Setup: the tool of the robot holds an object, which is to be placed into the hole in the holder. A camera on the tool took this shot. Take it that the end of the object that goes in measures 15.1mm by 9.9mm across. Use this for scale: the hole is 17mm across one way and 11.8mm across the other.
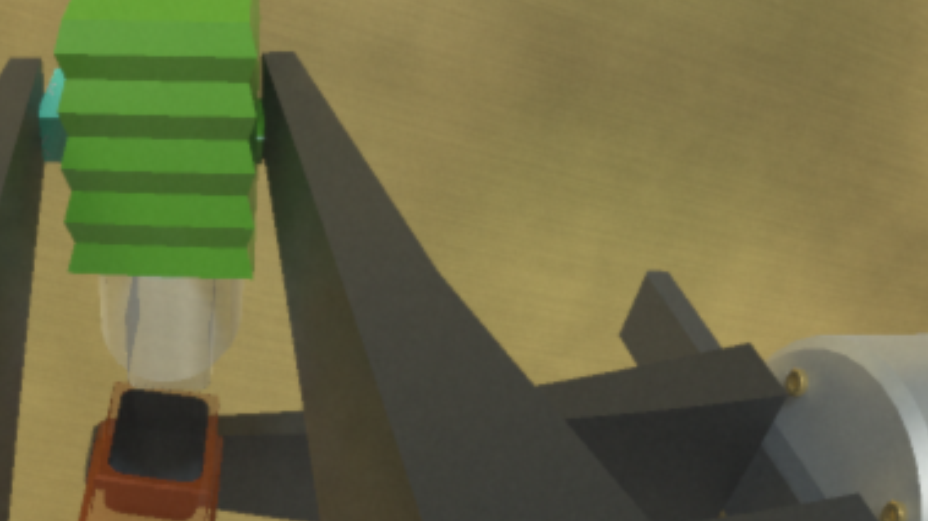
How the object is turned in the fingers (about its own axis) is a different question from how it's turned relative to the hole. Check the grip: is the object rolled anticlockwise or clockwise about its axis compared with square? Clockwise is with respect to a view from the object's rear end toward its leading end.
Clockwise
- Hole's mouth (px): [160, 433]
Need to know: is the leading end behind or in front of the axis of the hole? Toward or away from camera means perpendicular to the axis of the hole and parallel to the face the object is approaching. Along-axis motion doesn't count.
Behind
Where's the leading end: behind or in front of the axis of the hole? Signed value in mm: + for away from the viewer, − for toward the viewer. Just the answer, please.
2.5
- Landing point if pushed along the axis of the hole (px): [163, 421]
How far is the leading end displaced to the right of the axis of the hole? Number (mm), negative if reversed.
0.3
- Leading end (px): [173, 354]
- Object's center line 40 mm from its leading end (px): [167, 61]
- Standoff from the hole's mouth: 11.4 mm
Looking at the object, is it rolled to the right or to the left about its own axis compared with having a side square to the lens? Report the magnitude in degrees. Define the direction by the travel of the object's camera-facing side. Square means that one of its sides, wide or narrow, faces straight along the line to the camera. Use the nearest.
Left, 5.4°
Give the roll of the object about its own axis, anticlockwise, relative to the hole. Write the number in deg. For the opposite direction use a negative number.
0.3
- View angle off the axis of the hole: 48.1°
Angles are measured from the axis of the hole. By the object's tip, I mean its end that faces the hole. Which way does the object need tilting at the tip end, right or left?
Left
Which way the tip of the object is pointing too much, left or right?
It points too much to the right.
